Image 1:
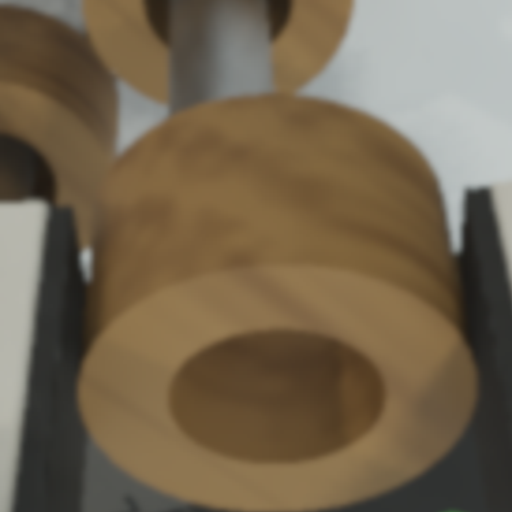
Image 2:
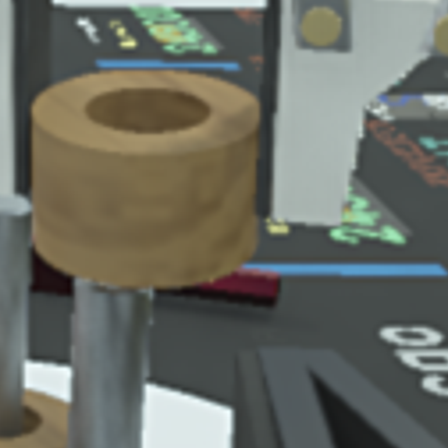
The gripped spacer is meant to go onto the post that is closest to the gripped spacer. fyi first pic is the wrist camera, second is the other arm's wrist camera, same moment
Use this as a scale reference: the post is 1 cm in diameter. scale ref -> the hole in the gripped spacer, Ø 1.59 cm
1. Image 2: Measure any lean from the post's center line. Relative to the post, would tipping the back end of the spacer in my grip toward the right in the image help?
Yes
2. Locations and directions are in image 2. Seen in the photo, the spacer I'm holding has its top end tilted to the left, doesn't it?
Yes
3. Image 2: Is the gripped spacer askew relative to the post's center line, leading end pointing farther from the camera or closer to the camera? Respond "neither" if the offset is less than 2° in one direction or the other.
farther
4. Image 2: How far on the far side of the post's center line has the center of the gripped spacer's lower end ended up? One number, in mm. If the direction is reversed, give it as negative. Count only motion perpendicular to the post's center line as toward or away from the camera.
-0.5
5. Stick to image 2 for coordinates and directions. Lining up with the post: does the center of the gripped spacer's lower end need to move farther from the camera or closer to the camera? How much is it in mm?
farther, 0.5 mm
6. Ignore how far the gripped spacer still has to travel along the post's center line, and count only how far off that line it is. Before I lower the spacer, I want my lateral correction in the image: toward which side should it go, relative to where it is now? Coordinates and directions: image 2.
The left.
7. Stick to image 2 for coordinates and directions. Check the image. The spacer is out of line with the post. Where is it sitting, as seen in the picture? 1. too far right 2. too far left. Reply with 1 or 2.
1
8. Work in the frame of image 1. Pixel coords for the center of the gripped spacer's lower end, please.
[268, 224]
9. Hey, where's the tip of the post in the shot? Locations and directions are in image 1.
[223, 189]
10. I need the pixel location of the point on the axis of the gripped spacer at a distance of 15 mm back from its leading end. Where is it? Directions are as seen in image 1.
[275, 367]
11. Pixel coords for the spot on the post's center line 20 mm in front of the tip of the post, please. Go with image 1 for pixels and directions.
[228, 346]
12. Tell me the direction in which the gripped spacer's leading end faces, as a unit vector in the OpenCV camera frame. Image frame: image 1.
[0.02, -0.67, 0.74]
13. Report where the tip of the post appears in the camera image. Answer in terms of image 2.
[114, 276]
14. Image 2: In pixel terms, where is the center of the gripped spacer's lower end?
[144, 239]
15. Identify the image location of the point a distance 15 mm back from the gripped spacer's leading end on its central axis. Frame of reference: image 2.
[147, 132]
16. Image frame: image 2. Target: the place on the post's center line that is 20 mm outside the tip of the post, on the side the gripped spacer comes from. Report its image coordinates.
[123, 128]
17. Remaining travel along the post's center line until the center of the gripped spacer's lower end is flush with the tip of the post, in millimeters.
5.5 mm
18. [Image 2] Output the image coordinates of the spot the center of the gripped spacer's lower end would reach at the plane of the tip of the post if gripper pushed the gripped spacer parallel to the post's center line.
[141, 279]
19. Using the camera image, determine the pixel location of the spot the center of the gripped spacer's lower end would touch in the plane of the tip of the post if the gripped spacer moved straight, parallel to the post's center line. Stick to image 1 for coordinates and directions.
[265, 186]
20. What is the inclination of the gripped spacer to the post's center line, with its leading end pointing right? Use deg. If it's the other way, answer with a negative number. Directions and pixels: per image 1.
1
